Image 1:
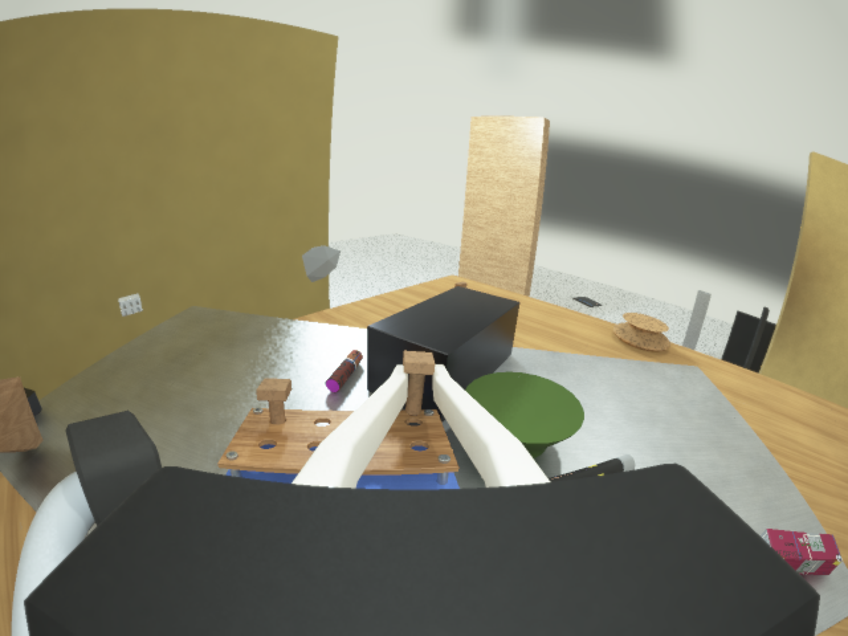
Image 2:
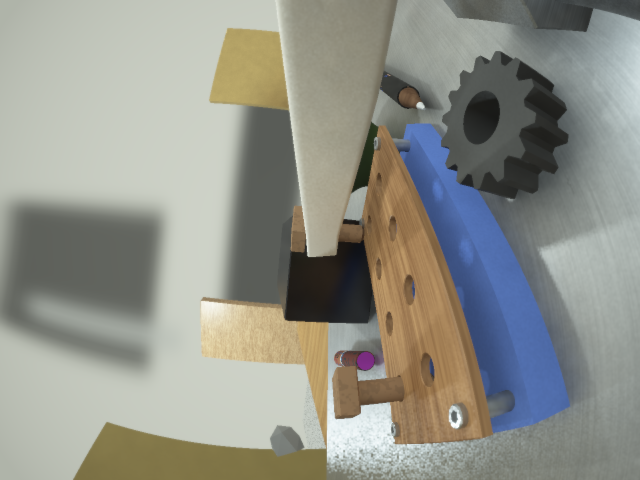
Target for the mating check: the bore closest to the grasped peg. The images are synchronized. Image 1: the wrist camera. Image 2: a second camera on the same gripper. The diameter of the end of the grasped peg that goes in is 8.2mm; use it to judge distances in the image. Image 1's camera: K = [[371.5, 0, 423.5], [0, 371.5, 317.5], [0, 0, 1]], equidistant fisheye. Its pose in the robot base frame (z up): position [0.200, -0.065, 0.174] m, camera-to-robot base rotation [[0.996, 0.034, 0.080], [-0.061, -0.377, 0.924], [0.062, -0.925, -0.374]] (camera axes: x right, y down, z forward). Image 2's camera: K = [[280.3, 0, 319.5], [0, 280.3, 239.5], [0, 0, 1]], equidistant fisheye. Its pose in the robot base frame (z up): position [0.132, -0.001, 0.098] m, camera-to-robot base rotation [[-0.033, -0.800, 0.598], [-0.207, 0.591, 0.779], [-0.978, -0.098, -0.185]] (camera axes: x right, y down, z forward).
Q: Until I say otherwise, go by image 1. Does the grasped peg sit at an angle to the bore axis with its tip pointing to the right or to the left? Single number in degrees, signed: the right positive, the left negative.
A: -3.7

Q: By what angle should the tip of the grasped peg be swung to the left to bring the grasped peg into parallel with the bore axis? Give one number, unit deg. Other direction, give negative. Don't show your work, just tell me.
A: -3.7

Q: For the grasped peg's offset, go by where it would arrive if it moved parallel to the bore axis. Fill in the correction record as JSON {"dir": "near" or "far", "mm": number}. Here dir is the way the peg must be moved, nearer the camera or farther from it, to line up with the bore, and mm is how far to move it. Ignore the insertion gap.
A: {"dir": "near", "mm": 6.0}

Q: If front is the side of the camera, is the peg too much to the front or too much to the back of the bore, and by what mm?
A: Too much to the back, 6.0 mm.

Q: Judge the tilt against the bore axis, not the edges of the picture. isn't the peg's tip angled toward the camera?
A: no

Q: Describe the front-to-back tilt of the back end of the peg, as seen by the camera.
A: Leaning toward the camera

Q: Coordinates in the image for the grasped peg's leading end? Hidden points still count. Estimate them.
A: (412, 413)

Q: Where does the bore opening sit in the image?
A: (413, 421)

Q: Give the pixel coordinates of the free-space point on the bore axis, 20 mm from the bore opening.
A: (414, 386)

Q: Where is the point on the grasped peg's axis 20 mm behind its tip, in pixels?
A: (416, 379)

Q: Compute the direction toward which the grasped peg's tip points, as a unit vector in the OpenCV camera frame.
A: [-0.10, 0.96, 0.27]

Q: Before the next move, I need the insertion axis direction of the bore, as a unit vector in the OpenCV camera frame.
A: [-0.04, 0.98, 0.21]

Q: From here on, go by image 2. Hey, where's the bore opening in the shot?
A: (369, 225)

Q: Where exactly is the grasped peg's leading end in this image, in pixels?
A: (363, 234)

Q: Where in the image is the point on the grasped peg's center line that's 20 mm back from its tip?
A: (320, 230)

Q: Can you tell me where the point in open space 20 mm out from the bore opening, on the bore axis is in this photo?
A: (324, 225)

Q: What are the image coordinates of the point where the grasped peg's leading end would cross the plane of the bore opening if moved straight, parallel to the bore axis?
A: (367, 234)

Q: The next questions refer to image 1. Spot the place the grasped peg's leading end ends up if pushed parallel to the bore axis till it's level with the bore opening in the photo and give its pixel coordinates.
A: (412, 416)
